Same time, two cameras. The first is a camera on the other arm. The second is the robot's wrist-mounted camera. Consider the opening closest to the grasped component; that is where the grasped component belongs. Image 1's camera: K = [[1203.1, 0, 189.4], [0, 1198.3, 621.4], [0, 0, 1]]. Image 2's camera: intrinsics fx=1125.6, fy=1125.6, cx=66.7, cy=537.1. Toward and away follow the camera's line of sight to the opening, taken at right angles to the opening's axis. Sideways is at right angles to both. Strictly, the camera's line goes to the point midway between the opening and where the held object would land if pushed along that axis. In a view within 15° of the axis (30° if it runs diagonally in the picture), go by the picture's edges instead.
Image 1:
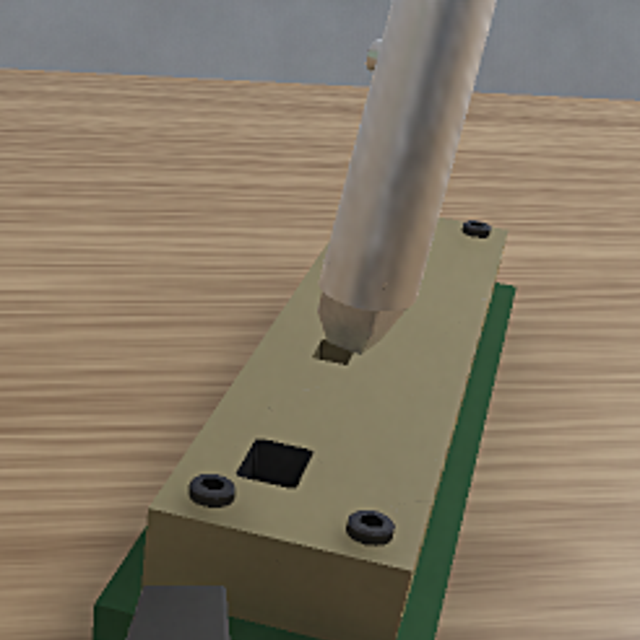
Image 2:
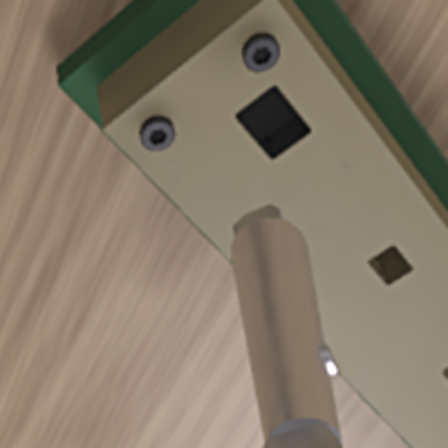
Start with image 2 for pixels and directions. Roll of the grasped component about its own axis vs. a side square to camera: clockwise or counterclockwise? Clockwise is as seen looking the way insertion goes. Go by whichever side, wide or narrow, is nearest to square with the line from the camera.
counterclockwise
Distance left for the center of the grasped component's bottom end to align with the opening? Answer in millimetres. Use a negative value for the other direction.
-5.2
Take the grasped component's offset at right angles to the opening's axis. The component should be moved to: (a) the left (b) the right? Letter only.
b
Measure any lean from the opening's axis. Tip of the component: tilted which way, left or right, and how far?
3.7° to the right
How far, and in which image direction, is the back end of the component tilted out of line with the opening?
3.7° to the left
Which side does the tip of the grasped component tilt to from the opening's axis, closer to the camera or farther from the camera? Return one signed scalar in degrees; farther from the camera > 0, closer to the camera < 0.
-1.5
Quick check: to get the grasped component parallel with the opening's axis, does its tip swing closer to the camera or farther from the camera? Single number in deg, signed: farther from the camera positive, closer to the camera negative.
+1.5
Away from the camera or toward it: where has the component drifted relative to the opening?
Away from it
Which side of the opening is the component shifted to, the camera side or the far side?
The far side, 4.0 mm.
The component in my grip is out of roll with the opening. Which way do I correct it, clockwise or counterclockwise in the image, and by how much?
Counterclockwise, by 13.7°.
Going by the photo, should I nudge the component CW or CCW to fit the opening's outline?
Nudge it 13.7° CCW.
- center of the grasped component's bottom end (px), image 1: (354, 340)
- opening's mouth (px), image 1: (275, 462)
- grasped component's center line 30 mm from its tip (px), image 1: (432, 45)
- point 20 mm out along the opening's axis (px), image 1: (301, 297)
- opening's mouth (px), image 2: (273, 123)
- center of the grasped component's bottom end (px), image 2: (264, 224)
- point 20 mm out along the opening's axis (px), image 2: (300, 208)
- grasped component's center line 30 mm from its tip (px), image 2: (292, 384)
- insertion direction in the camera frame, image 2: [-0.07, -0.79, 0.61]
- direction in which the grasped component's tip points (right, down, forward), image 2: [-0.02, -0.82, 0.58]
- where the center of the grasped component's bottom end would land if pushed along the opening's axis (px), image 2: (245, 158)
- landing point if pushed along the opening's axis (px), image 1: (331, 466)
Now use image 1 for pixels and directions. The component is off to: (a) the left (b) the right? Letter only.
b
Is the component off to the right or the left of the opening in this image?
The right
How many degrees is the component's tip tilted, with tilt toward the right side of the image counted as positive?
-4.0°
